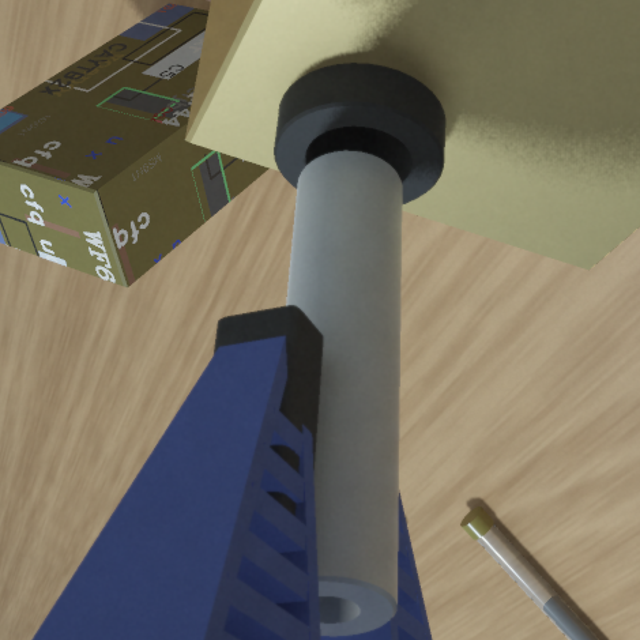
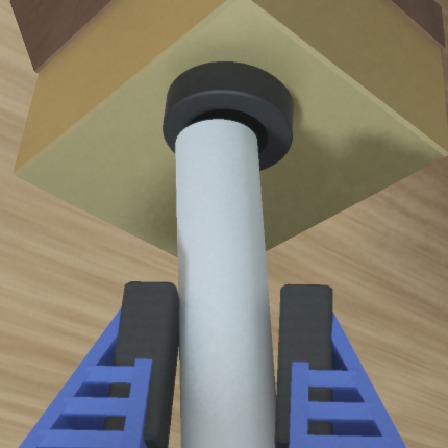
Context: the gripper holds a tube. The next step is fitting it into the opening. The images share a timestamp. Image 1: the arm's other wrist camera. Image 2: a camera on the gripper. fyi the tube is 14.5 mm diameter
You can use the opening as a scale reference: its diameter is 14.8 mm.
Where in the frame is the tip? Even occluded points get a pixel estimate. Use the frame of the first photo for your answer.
(350, 189)
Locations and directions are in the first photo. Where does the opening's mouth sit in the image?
(358, 161)
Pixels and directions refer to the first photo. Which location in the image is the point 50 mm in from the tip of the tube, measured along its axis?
(332, 513)
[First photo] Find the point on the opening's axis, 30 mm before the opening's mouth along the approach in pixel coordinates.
(343, 351)
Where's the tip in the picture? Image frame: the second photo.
(216, 144)
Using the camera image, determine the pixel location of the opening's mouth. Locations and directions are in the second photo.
(227, 136)
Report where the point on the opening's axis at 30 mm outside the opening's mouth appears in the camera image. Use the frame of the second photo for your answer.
(214, 278)
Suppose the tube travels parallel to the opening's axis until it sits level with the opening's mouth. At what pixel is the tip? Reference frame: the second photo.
(218, 130)
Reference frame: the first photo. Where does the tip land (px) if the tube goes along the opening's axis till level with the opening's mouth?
(351, 170)
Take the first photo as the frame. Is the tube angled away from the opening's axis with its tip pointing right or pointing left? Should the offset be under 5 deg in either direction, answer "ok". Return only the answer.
ok
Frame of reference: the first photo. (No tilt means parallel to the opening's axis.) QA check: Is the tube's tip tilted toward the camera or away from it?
The tip is tilted 7° away from the camera.
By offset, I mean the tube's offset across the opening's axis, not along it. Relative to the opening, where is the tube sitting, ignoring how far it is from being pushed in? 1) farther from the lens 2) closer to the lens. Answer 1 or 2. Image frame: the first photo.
1
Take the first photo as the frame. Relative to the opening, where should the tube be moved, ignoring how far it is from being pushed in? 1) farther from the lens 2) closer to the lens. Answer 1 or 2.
2
